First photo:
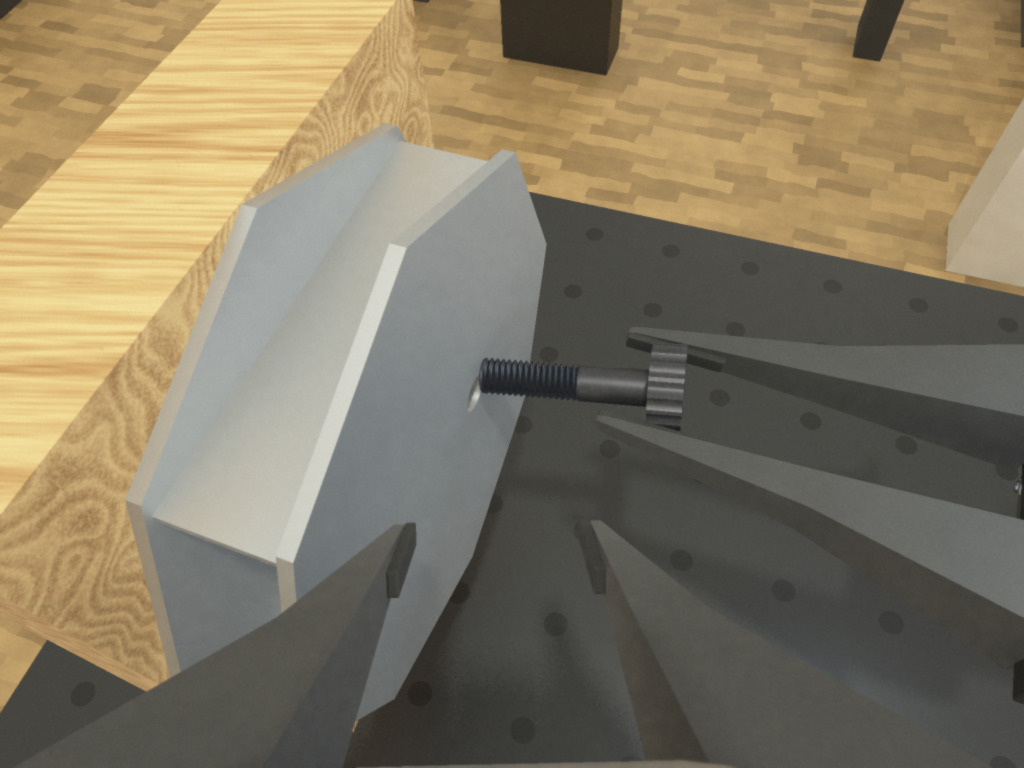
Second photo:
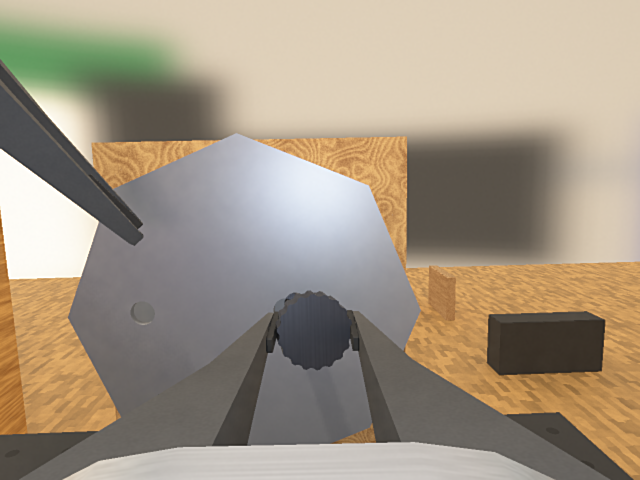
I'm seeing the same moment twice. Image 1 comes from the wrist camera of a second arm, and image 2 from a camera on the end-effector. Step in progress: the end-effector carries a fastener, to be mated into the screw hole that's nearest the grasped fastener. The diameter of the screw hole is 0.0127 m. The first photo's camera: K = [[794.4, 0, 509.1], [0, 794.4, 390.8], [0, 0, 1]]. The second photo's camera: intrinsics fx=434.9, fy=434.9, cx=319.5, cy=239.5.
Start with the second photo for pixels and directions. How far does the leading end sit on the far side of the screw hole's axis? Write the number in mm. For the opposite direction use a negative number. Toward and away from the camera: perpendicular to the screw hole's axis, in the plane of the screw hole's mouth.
-4.9
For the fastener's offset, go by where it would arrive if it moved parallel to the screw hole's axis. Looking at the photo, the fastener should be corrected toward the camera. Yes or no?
No
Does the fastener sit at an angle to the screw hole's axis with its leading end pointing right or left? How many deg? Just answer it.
left, 8°
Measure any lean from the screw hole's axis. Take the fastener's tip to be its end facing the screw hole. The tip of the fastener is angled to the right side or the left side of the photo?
It is angled to the left side.
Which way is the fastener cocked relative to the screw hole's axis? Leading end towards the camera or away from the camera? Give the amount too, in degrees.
away, 8°
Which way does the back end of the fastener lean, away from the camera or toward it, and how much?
Toward the camera, 8 degrees.
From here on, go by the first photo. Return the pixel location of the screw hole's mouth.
[474, 393]
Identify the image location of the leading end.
[483, 375]
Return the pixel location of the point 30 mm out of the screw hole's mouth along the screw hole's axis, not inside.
[561, 419]
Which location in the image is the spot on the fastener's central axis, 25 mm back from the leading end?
[558, 381]
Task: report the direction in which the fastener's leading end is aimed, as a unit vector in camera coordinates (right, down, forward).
[-0.97, -0.08, 0.22]
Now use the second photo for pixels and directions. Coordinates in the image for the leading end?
[295, 303]
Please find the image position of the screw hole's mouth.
[285, 310]
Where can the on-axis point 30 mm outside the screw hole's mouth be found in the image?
[280, 329]
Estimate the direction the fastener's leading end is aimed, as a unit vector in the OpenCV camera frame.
[-0.17, -0.02, 0.98]
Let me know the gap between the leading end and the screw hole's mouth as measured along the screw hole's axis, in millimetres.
1.2 mm
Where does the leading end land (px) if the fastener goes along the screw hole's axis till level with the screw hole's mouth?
[295, 302]
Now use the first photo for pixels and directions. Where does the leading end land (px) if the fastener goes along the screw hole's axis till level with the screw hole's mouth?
[479, 374]
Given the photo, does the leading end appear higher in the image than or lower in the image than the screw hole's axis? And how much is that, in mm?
higher, 6.4 mm
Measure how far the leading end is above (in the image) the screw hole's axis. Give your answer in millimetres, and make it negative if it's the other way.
+6.4
